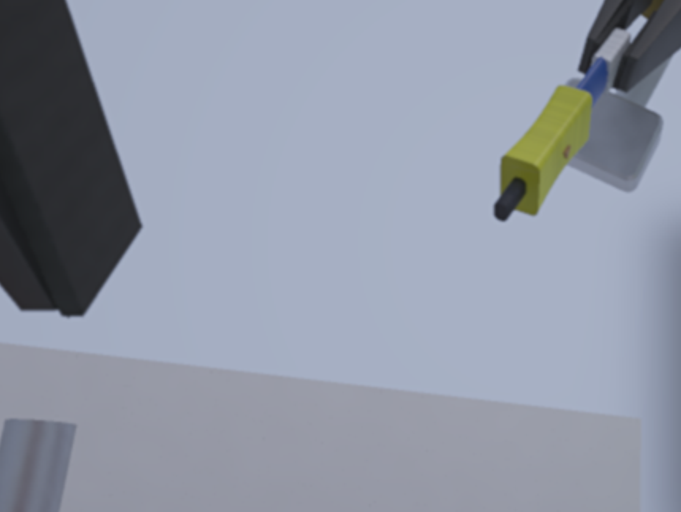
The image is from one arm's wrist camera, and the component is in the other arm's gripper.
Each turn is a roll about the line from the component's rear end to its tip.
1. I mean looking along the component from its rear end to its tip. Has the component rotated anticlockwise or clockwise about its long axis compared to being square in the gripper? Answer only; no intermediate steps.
clockwise
